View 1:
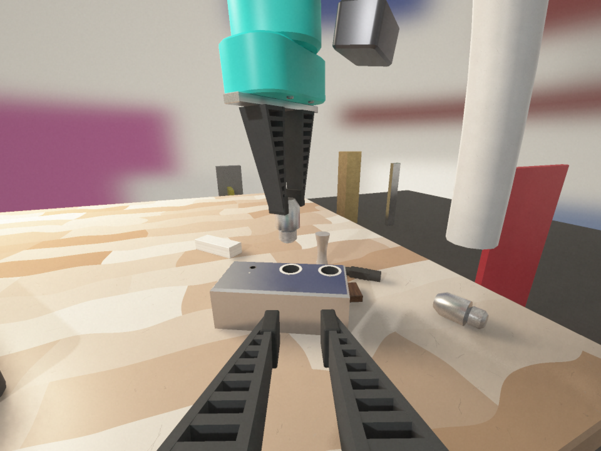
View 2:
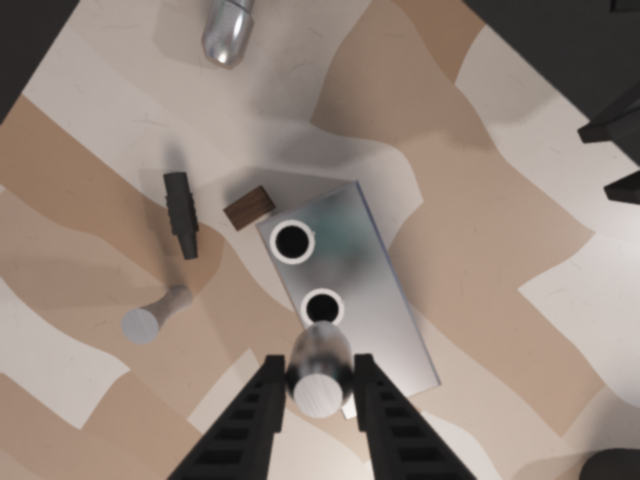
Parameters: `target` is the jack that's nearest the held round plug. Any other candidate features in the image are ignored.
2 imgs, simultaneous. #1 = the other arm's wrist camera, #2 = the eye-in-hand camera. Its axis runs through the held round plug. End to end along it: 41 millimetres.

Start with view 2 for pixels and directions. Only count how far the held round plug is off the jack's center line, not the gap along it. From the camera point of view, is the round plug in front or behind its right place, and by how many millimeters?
Behind, 1.3 mm

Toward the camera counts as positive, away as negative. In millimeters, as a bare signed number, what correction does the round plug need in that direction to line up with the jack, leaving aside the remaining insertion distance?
1.3

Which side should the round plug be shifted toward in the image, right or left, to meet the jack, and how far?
Left, 1.4 mm

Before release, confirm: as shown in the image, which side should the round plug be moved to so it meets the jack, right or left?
Left
